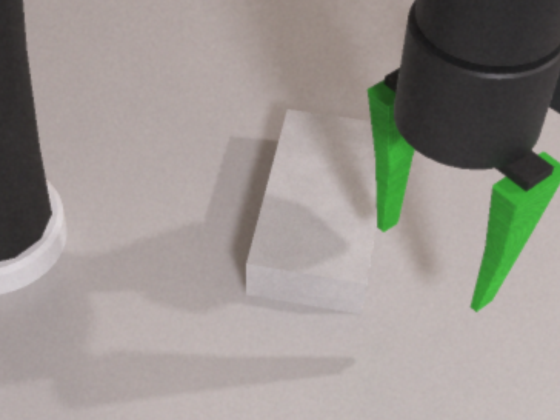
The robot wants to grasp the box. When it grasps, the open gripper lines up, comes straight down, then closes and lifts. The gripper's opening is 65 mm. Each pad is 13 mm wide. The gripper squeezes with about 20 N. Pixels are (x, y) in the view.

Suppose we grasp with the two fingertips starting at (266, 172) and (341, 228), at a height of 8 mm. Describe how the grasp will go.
A finger hits the box on the way in.
